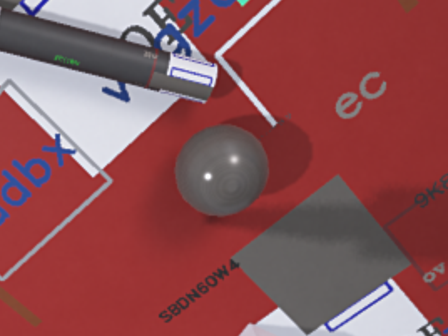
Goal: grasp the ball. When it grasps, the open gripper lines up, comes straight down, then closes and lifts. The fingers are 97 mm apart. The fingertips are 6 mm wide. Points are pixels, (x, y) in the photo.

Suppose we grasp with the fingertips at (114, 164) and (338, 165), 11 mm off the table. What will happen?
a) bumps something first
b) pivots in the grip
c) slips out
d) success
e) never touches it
d
